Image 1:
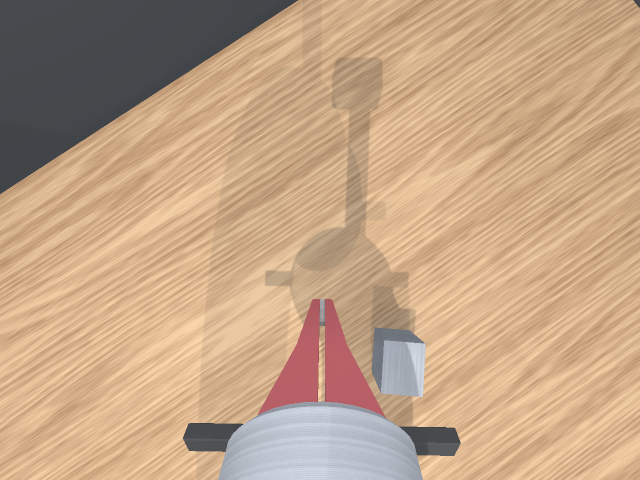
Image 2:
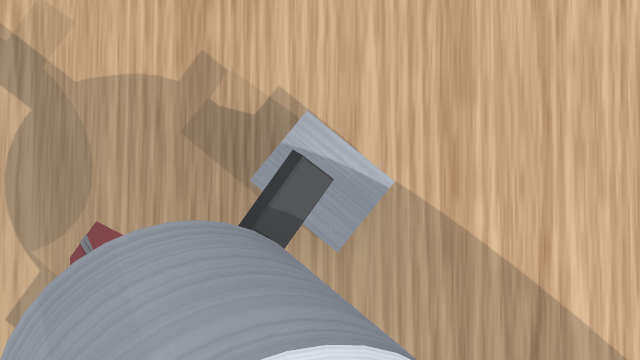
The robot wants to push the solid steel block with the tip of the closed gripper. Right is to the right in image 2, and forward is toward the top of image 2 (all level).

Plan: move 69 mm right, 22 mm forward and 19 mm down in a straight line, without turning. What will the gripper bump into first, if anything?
The solid steel block
